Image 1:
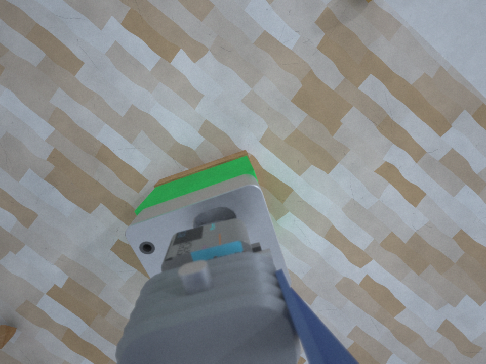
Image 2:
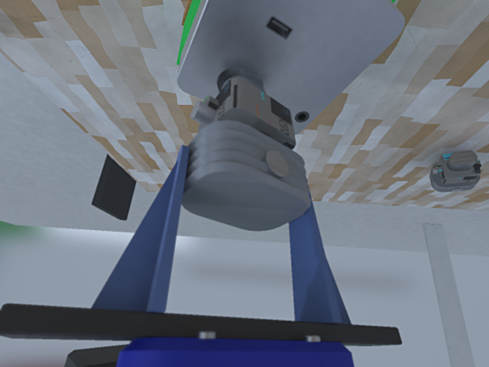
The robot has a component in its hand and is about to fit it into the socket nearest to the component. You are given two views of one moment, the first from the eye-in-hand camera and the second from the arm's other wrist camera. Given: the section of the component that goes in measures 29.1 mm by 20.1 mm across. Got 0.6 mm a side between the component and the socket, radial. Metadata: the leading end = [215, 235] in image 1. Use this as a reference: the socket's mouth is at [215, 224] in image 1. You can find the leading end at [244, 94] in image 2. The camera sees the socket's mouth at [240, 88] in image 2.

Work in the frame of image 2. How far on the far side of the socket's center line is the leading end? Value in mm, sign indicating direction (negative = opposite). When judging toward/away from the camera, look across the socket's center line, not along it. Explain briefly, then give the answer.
Image 2: leading end at [244, 94], socket at [240, 88]
Image 1: leading end at [215, 235], socket at [215, 224]
Let g be the gap along the axis, d the offset away from image 2's camera, and s the offset to the right in image 2
s ≈ 2.2 mm
In image 2 it looks 3.5 mm out along the axis: 0.58 g + 0.81 d - 0.01 s = 3.5
In image 1 it looks 6.7 mm out along the axis: 0.49 g - 0.48 d + 0.73 s = 6.7
Solving: g = 8.6 mm, d = -1.8 mm
Answer: -1.8
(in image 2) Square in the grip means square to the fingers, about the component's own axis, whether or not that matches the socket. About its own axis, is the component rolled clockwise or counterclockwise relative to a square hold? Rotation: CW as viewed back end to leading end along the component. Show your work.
Across its leading end, its midline runs from [225, 82] to [262, 105]
Square in the fingers, that would run from [223, 85] to [264, 102]
So it's rolled about 11° clockwise
Answer: clockwise
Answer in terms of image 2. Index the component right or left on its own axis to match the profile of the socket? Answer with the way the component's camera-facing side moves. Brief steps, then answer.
Across its leading end, its midline runs from [225, 82] to [262, 105]
Matched to the socket, that would run from [224, 84] to [263, 103]
So it's rolled about 7° right
Answer: left
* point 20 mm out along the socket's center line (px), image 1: [214, 241]
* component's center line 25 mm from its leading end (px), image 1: [215, 259]
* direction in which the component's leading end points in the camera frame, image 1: [-0.12, -0.29, 0.95]
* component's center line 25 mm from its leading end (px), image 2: [244, 123]
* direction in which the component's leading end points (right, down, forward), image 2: [0.00, -0.83, 0.56]
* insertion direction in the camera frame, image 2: [-0.04, -0.83, 0.56]
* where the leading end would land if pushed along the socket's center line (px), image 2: [244, 85]
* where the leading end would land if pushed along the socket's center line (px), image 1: [215, 228]
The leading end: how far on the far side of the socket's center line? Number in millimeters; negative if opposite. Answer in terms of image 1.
2.9
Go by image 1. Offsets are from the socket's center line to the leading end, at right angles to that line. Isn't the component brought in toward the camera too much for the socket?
No
